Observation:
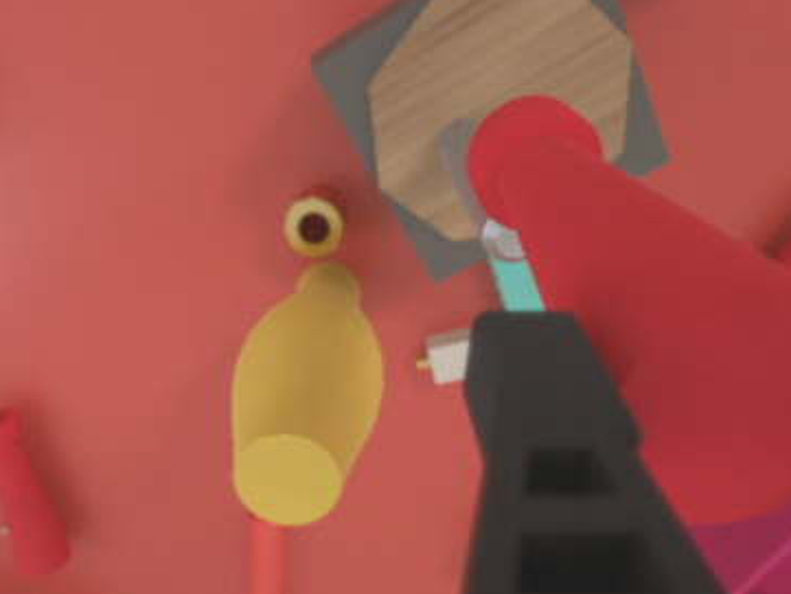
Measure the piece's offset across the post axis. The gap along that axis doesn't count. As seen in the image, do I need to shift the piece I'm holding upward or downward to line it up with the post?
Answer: downward

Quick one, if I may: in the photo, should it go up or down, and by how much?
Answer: Down, 14.7 mm

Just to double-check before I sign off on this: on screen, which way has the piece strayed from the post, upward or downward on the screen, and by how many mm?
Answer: Upward, 14.7 mm
